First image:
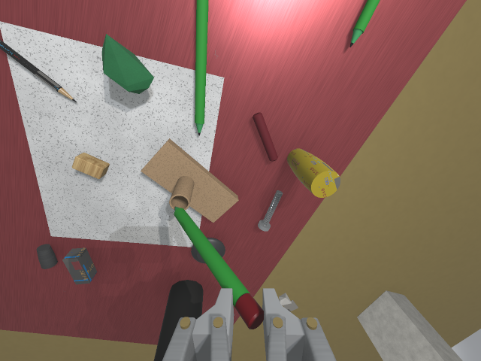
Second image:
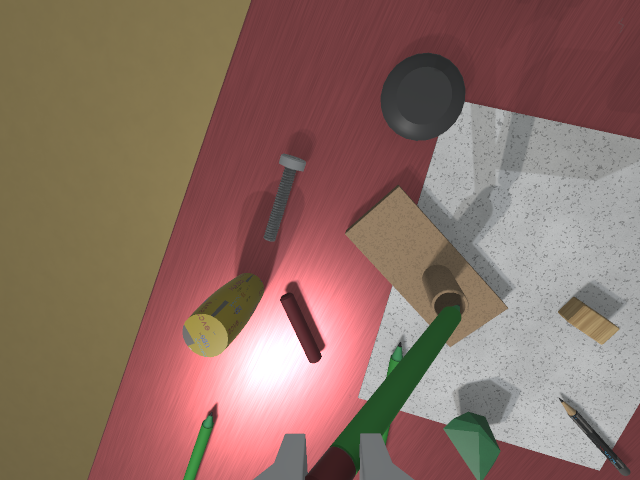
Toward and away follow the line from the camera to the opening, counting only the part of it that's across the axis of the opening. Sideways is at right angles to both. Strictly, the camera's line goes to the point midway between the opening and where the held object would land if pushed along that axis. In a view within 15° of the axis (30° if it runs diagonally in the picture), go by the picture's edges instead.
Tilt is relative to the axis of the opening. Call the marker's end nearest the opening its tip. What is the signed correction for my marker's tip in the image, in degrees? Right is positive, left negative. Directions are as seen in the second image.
-26°
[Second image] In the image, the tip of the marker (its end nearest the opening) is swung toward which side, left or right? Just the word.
right
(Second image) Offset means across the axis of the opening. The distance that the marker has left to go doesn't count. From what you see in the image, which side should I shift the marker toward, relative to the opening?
The left
